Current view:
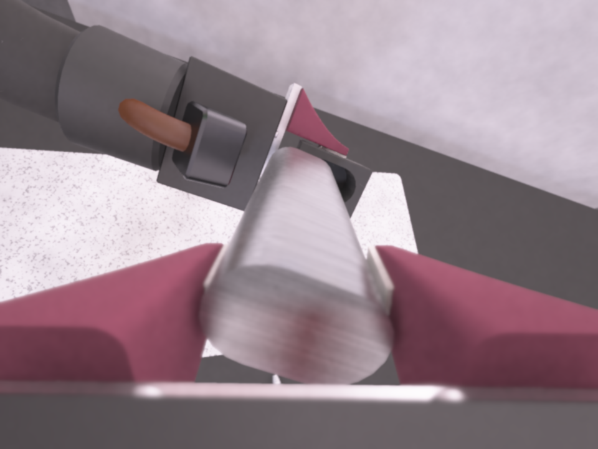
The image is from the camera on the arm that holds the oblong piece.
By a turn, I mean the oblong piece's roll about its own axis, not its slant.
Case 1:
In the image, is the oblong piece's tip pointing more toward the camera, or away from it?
Away
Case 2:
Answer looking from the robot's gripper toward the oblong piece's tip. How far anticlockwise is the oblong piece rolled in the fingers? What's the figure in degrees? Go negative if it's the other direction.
-23
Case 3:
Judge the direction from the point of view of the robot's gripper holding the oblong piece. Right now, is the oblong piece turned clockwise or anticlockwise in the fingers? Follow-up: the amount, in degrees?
23 deg clockwise
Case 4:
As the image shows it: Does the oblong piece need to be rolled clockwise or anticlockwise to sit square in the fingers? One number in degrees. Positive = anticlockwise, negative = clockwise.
+23
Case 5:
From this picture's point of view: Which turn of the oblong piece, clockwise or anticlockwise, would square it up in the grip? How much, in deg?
23 deg anticlockwise
